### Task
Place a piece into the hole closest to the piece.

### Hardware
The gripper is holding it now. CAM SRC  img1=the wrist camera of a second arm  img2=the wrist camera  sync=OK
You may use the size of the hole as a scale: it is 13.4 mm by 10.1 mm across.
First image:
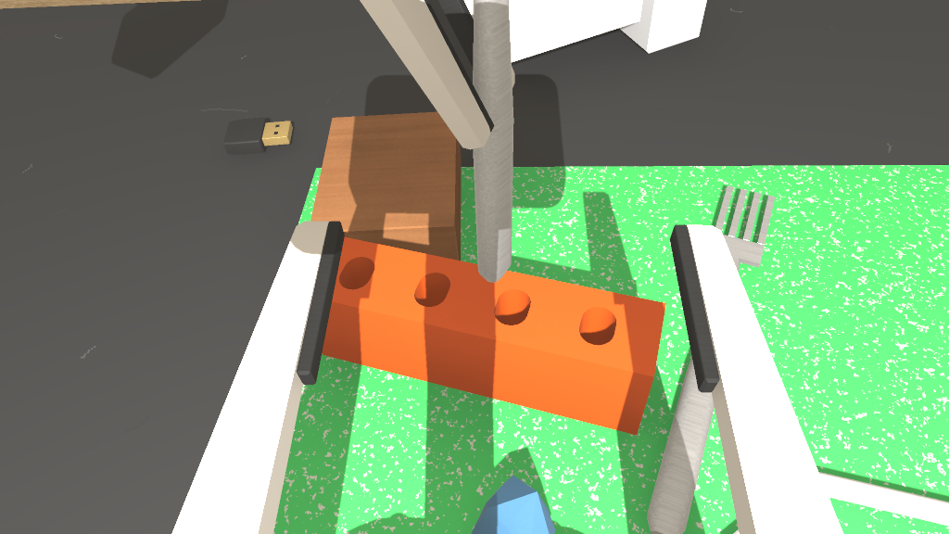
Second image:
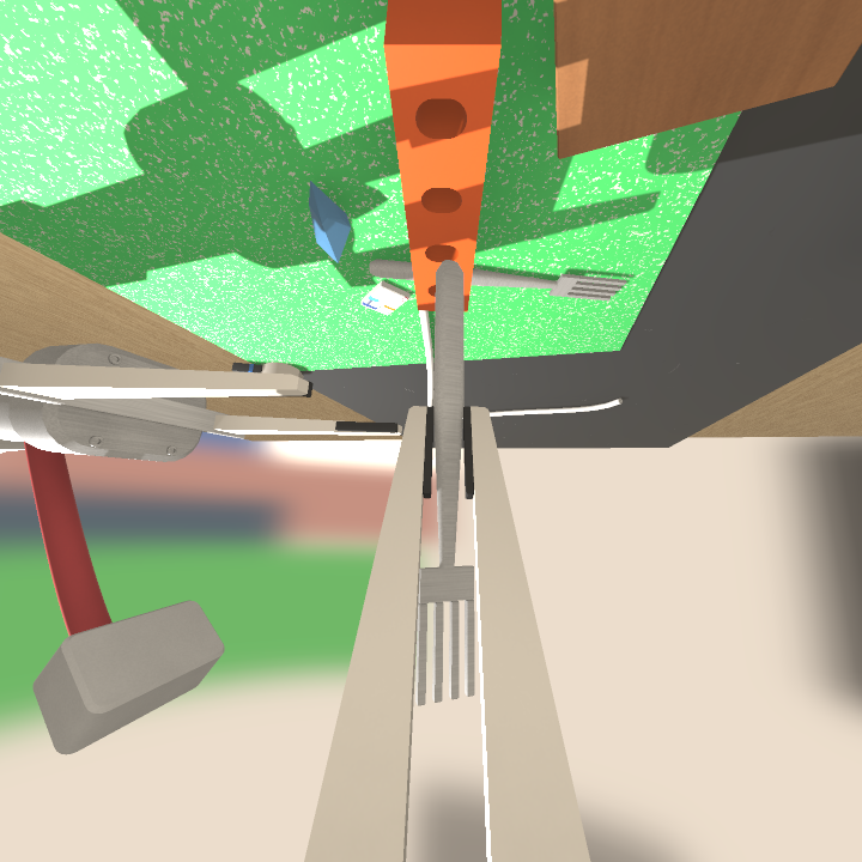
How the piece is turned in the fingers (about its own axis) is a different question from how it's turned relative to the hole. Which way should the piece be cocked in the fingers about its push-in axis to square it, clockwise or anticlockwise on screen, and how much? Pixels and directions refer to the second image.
anticlockwise, 22.3°

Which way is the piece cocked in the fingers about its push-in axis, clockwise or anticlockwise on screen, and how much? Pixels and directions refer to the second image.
clockwise, 22.3°

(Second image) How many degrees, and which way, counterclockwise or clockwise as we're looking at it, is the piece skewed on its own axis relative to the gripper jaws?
22.3 degrees clockwise

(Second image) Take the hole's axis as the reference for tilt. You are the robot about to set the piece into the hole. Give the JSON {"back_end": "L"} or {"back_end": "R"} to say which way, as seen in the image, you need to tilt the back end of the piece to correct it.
{"back_end": "L"}

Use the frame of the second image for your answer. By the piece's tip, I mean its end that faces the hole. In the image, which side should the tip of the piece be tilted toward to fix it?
Right

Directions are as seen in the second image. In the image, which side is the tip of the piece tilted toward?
Left

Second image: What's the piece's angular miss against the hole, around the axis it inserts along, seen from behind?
22.3 degrees clockwise

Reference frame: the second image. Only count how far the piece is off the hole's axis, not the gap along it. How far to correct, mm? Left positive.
3.4 mm

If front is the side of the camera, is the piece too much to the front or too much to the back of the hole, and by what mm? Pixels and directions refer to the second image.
Too much to the front, 6.3 mm.

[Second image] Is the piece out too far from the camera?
No
